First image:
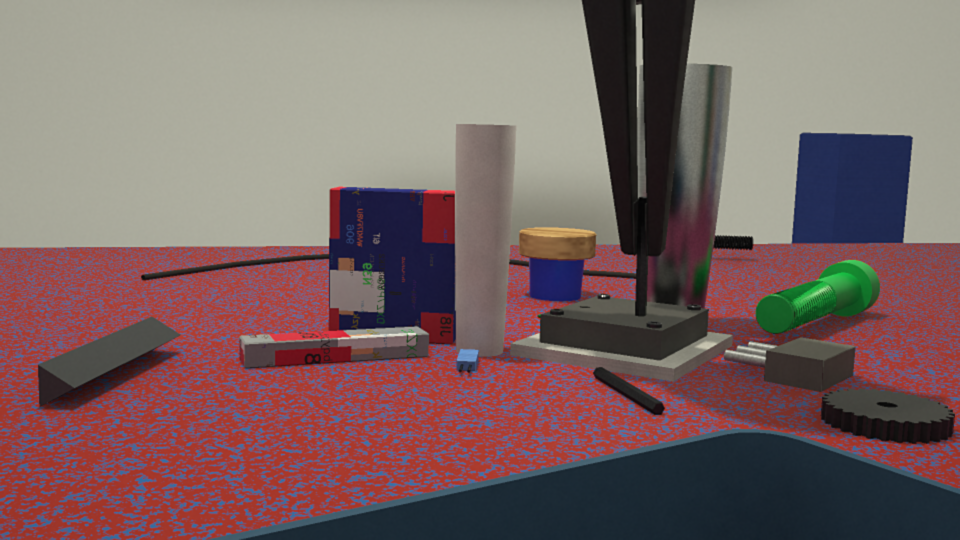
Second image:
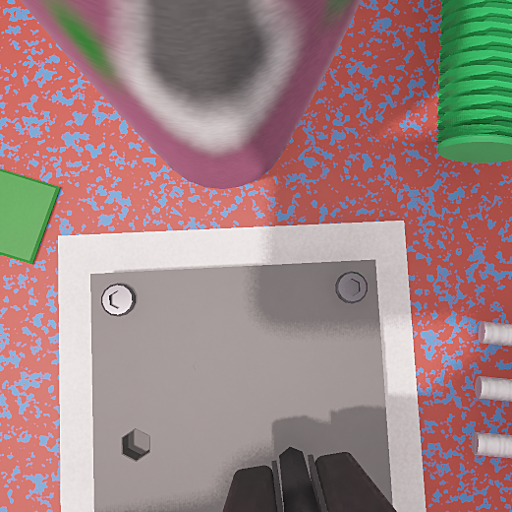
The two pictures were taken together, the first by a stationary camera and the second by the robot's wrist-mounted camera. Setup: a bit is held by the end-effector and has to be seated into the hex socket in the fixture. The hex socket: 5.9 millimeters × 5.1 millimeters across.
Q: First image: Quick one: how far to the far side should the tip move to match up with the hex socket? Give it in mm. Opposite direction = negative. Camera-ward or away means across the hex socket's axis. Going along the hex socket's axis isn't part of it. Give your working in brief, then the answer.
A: The first image: tip at [640, 315], hex socket at [584, 306]
The second image: tip at [291, 460], hex socket at [135, 445]
Let g be the gap along the axis, d the offset away from the first image's camera, and s the offset to the right in the first image
s ≈ 25.7 mm
In the first image it looks -2.7 mm out along the axis: 0.98 g + 0.18 d = -2.7
In the second image it looks 24.4 mm across the axis (right is positive): -0.93 d + 0.37 s = 24.4
Solving: g = 0.2 mm, d = -16.0 mm
Answer: 16.0

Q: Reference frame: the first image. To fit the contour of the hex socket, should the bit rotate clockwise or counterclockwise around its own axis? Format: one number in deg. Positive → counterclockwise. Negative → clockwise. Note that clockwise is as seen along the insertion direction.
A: -5

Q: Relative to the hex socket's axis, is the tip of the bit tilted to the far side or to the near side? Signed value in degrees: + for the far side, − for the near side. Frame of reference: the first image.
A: -1

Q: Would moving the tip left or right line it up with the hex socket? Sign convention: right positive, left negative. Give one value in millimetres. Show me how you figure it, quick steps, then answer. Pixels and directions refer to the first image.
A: Tip at [640, 315], hex socket at [584, 306]
Gap along the axis ≈ 0.2 mm
Pushed straight in, it lands at [640, 316]
Its miss has a component of 56.1 px right
Scale that way ≈ 2.18 px/mm
Offset = 56.1 / 2.18 = 25.7 mm
Answer: -25.7

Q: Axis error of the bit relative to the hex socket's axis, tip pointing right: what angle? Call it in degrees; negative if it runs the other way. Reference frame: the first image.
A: 1

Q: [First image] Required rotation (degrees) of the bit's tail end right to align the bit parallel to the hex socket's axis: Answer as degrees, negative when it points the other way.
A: 1
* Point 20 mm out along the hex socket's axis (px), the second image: [116, 466]
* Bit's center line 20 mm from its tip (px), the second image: [295, 482]
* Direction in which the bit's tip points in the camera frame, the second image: [-0.06, 0.15, 0.99]
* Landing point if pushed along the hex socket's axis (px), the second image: [291, 460]
